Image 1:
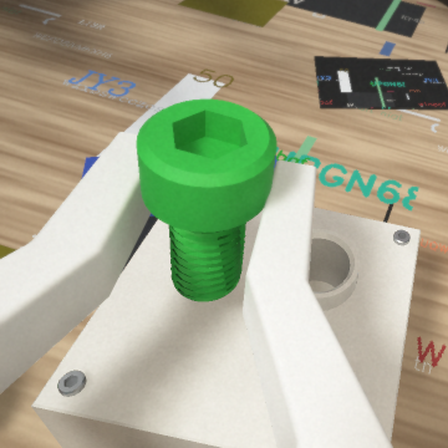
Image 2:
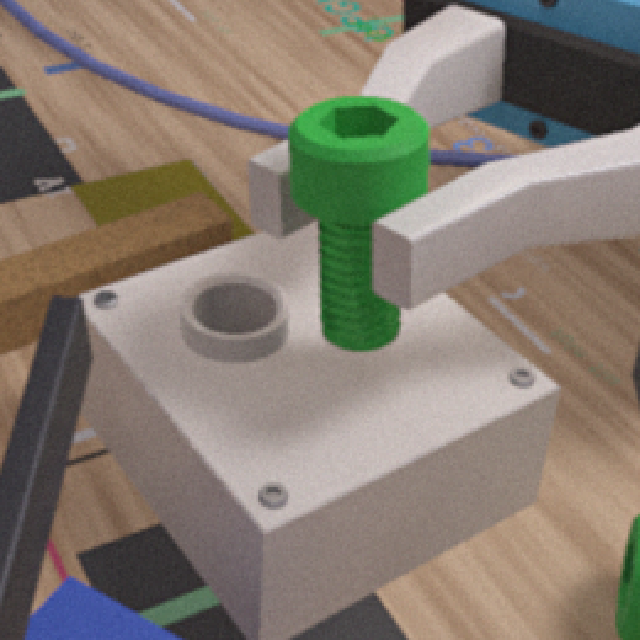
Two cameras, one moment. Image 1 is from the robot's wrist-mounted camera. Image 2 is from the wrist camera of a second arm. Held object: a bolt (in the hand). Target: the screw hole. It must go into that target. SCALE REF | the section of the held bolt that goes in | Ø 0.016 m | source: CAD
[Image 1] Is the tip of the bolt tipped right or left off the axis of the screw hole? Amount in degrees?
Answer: 5° left

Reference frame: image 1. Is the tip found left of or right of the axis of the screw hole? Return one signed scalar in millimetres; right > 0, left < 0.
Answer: -27

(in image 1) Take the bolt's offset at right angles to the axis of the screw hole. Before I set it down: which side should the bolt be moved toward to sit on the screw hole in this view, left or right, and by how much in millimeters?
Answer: Right, 27 millimeters

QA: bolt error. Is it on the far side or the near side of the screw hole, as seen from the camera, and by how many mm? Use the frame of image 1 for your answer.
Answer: Near side, 4 mm

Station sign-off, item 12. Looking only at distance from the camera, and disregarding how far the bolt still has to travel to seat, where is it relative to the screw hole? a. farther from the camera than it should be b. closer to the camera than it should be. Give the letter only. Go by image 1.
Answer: b

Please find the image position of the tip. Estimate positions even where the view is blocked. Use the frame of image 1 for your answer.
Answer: (207, 274)

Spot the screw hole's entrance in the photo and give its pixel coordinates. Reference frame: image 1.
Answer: (318, 261)

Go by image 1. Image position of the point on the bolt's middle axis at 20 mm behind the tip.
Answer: (208, 220)

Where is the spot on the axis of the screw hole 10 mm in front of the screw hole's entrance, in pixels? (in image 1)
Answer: (320, 237)

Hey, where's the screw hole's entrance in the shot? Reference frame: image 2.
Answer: (235, 303)

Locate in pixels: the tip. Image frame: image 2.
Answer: (360, 329)

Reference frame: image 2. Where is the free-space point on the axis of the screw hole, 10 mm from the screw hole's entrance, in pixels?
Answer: (235, 263)

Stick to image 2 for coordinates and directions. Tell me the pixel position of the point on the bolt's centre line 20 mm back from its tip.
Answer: (359, 241)

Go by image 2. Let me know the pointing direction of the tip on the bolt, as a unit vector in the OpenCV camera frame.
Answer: [0.04, 0.87, 0.49]

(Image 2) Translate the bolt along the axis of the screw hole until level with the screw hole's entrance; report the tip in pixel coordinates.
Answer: (358, 346)

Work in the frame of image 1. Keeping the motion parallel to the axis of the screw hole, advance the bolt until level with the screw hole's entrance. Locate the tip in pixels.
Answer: (209, 285)

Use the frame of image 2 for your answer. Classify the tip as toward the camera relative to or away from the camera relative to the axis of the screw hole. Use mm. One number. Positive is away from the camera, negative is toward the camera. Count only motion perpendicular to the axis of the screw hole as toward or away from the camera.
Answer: -11

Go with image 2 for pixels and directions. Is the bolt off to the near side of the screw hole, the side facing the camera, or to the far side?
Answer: near
